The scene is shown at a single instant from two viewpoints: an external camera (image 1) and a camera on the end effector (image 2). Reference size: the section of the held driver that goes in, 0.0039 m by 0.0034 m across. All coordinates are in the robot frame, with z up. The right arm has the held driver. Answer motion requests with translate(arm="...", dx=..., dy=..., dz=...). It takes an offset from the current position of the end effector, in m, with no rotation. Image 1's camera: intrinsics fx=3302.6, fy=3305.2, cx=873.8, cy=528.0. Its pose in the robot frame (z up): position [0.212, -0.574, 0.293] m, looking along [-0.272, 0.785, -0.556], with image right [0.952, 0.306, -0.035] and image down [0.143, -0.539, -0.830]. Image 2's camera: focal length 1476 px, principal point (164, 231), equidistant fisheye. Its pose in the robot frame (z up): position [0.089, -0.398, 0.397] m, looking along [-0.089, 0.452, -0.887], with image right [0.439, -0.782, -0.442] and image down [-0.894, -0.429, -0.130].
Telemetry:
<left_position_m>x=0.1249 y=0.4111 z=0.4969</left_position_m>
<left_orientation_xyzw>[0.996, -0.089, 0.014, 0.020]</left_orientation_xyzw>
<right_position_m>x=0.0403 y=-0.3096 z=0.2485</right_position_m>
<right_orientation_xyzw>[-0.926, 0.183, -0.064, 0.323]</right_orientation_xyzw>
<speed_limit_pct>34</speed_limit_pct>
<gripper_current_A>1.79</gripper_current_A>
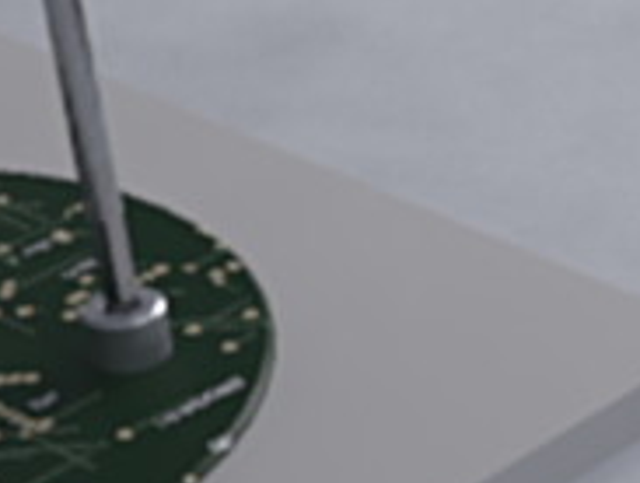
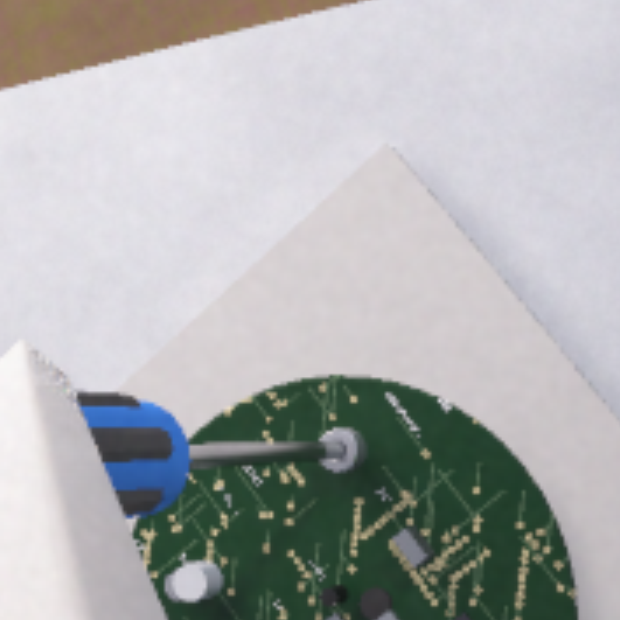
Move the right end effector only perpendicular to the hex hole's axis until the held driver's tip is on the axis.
translate(arm="right", dx=0.0000, dy=0.0000, dz=0.0000)
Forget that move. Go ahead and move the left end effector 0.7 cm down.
translate(arm="left", dx=0.0000, dy=0.0000, dz=-0.0070)
